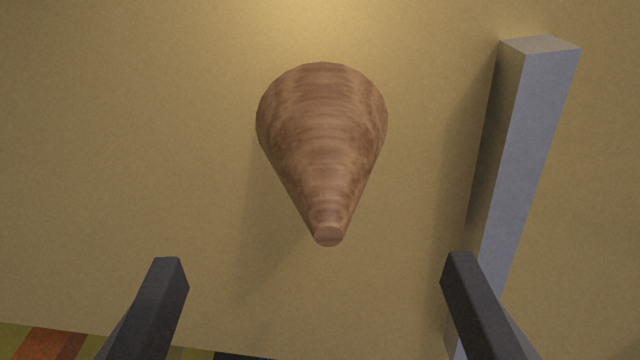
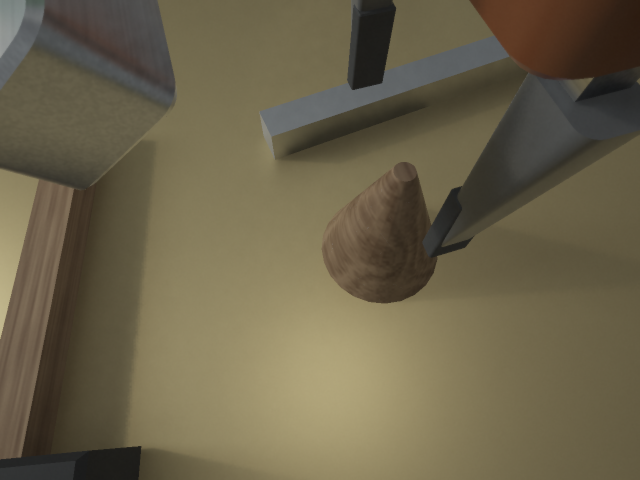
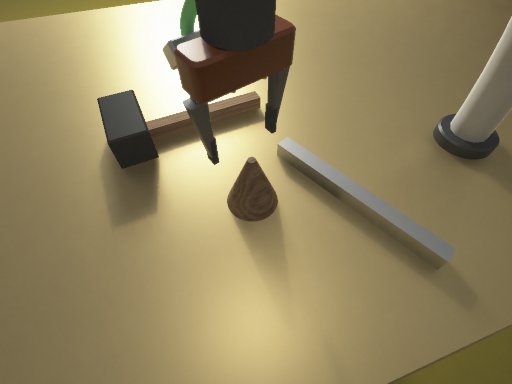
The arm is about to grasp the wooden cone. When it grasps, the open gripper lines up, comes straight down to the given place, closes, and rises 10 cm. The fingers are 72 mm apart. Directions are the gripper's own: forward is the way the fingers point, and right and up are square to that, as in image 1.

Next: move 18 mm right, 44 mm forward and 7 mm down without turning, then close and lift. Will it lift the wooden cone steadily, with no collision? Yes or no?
Yes
